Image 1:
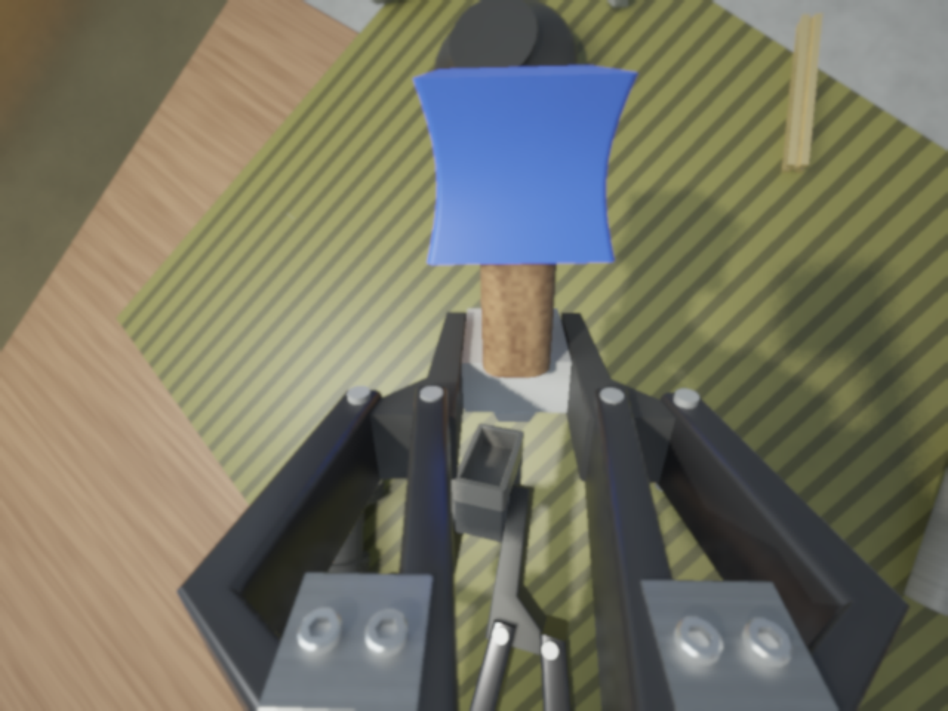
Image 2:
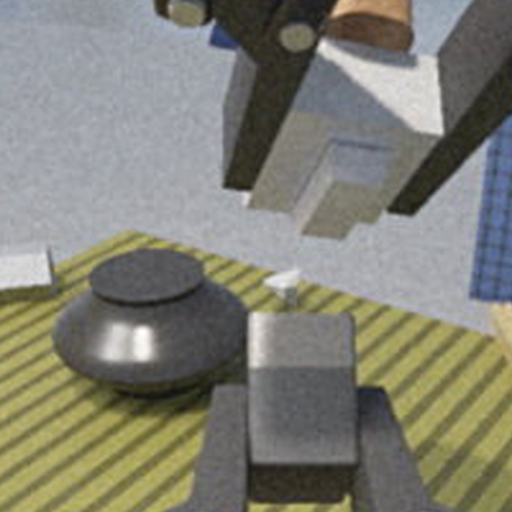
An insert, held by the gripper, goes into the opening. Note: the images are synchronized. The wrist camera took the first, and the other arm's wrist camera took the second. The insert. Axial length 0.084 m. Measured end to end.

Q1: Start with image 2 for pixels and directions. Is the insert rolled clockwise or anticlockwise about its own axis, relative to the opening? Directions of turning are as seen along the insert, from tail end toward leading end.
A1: anticlockwise

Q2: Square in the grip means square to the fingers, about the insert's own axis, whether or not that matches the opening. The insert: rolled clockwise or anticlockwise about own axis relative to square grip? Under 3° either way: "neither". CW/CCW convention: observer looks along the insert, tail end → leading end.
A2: neither

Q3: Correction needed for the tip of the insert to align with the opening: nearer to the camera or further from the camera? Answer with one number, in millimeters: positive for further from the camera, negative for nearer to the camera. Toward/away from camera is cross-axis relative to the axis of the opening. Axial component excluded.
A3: 2.0

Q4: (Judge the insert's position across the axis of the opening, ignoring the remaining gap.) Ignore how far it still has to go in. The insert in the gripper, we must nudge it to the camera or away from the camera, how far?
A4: Away from the camera, 2.0 mm.

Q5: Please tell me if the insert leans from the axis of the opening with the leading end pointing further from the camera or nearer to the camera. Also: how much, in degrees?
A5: 0.1° nearer

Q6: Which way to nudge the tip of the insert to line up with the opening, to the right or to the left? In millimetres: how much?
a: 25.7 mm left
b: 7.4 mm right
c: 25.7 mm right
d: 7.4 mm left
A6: d

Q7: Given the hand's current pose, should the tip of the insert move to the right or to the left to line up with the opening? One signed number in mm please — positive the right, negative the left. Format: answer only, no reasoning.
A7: -7.4
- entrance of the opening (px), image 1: (490, 454)
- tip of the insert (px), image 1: (512, 401)
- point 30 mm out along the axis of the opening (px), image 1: (491, 378)
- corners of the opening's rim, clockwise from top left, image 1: (482, 427), (518, 433), (499, 485), (460, 477)
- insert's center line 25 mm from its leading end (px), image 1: (514, 326)
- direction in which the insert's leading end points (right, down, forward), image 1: [0.02, 0.86, 0.52]
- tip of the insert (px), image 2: (338, 212)
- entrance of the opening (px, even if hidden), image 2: (298, 349)
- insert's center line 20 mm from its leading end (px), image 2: (334, 115)
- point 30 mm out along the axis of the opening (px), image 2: (296, 194)
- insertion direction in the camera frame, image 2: [0.00, 0.96, -0.29]
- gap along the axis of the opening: 24.8 mm
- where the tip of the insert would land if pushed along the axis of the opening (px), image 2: (342, 343)
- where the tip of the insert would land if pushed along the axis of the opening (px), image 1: (510, 464)
